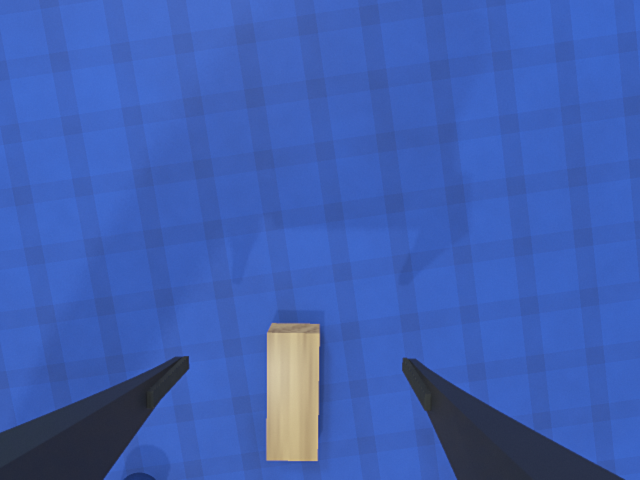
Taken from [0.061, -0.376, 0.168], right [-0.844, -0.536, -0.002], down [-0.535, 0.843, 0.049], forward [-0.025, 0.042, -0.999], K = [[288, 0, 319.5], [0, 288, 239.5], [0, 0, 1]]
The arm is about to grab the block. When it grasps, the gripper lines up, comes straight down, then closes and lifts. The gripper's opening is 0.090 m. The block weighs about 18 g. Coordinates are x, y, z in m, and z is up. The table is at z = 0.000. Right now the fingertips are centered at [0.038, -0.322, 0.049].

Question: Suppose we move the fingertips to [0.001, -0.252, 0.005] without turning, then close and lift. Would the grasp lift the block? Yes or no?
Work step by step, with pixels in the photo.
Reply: Open fingertips: [216, 458] and [368, 459]
Their height above the table: 0.005 m
Way in: clear.
Between the pads: nothing. They close 0.005 m to the side of it.
Answer: No

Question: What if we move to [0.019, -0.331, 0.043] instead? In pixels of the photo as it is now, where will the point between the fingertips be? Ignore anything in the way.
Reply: [345, 362]
